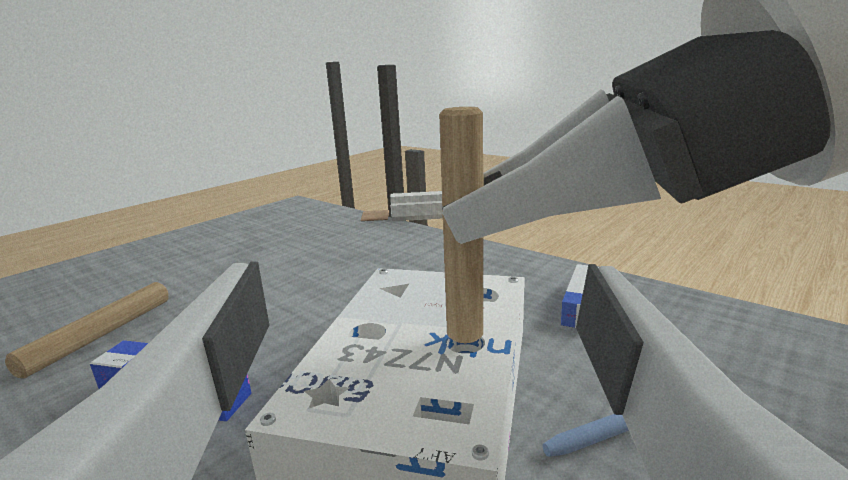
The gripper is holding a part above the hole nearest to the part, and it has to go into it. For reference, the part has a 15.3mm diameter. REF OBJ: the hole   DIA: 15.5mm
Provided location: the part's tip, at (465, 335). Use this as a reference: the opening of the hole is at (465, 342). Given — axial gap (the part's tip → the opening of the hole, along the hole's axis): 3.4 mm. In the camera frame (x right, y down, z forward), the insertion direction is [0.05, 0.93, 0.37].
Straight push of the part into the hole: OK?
Yes. It's lined up and straight, so push it straight in.
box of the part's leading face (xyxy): [450, 327, 479, 343]
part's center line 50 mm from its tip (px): (463, 221)
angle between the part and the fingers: 65.0°
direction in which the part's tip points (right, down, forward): [0.05, 0.93, 0.37]
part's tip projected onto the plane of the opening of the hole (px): (465, 342)
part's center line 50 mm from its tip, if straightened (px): (462, 221)
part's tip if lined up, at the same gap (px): (465, 335)
